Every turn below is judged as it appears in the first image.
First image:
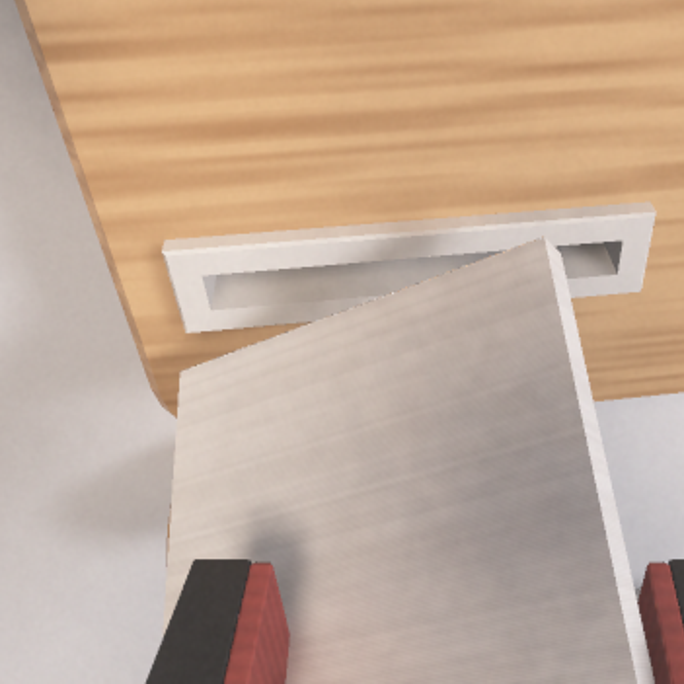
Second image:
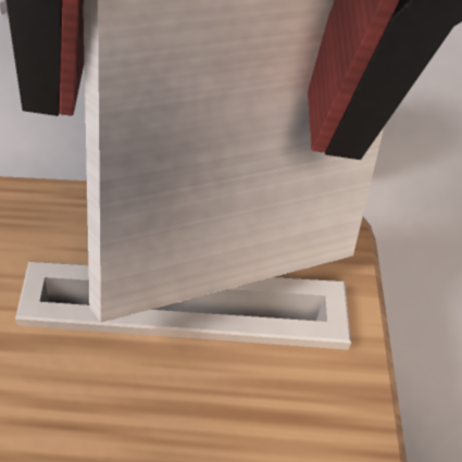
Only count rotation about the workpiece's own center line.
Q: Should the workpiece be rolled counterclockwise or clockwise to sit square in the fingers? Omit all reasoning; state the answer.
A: Clockwise
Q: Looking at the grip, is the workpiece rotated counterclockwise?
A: Yes
